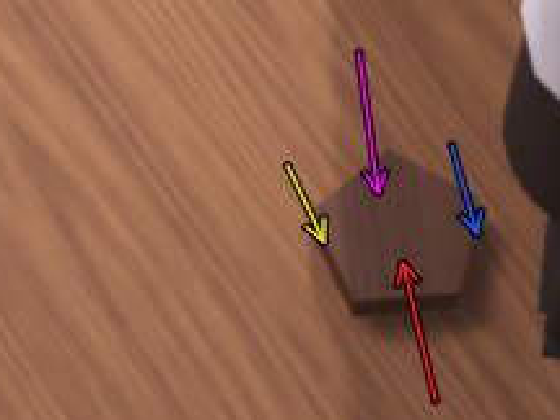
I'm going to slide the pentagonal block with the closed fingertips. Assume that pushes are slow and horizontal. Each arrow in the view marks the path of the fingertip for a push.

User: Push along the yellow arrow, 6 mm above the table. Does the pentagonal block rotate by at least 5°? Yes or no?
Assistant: Yes

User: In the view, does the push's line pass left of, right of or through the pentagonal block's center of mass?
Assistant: Left of it

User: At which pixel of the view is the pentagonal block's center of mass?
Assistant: [396, 238]

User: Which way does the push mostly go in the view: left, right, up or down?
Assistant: down
